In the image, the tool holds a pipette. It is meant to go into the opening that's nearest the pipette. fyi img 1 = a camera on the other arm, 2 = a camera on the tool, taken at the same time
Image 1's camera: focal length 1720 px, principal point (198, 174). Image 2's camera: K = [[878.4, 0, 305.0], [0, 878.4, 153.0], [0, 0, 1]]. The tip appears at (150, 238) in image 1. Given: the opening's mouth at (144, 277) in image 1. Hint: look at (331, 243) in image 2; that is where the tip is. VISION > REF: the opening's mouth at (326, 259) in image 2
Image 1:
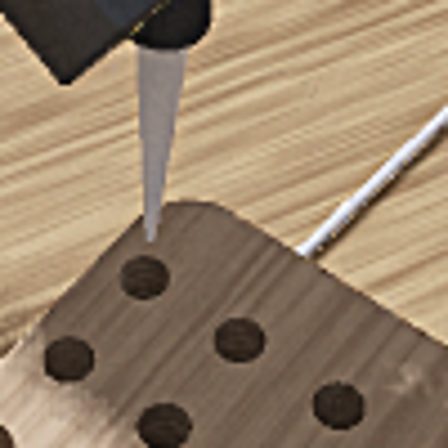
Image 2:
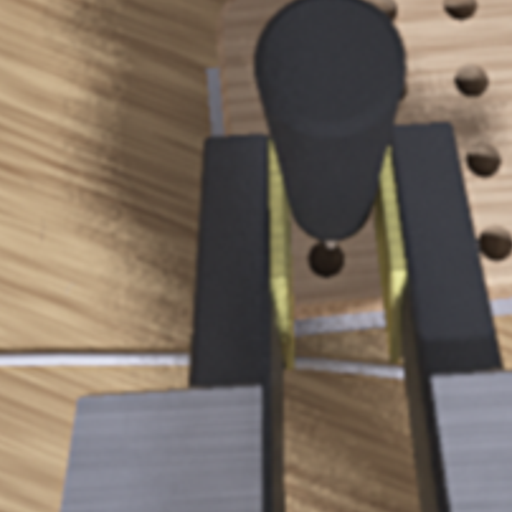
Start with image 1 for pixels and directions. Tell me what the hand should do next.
Swing the pipette's tail end 4° left and 4° towards the camera, pivoting on its tip. Move the pipette 1.2 mm left and 1.2 mm away from the camera. Then push it straight in.
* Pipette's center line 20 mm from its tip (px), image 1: (155, 156)
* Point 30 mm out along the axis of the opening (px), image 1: (138, 170)
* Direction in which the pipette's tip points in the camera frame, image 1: [-0.06, 0.63, 0.77]
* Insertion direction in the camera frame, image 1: [0.00, 0.58, 0.81]
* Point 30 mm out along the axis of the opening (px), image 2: (340, 240)
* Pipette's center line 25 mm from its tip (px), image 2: (331, 225)
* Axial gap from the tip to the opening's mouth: 13.4 mm
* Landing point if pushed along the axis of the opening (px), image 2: (325, 251)
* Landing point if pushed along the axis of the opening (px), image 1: (152, 283)
